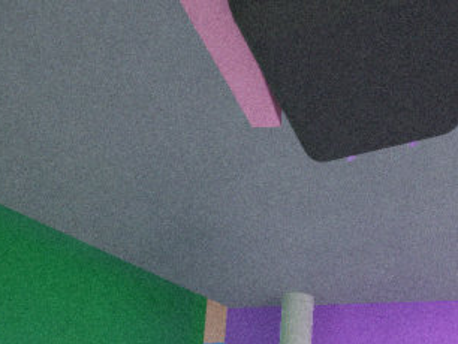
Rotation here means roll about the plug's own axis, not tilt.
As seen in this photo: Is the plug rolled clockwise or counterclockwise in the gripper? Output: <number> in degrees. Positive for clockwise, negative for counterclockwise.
-10
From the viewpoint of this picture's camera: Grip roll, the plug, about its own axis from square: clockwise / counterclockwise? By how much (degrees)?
10° counterclockwise
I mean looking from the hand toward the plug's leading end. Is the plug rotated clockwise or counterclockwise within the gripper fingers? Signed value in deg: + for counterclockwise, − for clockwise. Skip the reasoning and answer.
+10
